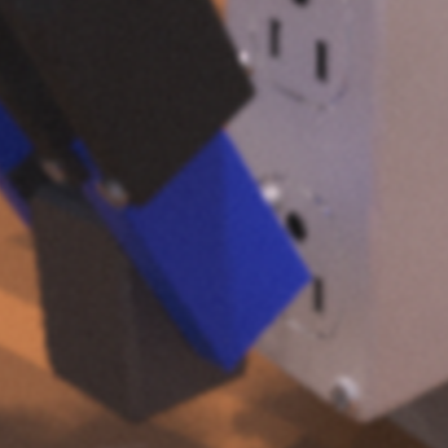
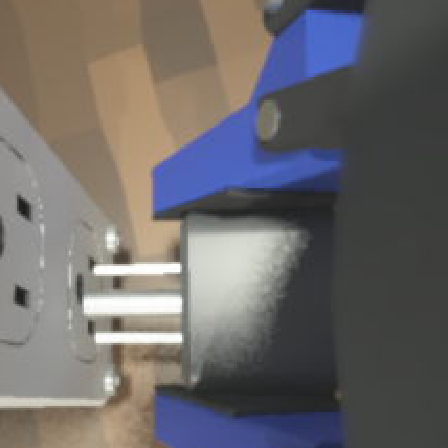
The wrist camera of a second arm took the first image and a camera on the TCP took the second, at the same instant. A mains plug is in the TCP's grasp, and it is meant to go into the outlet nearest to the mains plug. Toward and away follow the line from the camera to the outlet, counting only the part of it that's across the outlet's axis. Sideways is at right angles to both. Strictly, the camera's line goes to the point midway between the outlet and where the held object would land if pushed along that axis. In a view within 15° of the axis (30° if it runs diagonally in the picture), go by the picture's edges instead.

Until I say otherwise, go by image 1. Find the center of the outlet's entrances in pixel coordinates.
(295, 256)
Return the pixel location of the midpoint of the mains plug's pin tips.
(278, 229)
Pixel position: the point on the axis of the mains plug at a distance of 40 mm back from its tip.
(91, 301)
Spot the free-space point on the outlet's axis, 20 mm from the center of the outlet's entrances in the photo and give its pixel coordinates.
(207, 292)
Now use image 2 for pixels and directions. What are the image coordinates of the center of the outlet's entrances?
(87, 293)
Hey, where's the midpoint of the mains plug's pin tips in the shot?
(91, 304)
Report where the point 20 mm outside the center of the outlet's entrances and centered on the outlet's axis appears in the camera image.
(192, 291)
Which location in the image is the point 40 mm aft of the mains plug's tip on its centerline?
(319, 300)
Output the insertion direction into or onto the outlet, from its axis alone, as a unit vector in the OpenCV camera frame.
[-0.96, 0.01, 0.26]
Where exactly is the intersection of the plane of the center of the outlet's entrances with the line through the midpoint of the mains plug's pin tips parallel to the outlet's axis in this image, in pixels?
(81, 304)
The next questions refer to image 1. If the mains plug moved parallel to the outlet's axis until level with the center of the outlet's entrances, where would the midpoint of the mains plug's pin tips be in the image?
(286, 226)
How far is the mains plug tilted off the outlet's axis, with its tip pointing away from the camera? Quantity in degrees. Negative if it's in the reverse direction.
0
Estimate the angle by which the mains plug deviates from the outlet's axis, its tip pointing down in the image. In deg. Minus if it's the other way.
0
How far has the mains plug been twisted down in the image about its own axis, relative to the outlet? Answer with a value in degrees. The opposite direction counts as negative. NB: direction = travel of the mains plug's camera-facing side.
-8
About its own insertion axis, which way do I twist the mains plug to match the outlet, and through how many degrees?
Clockwise, through 8 degrees.
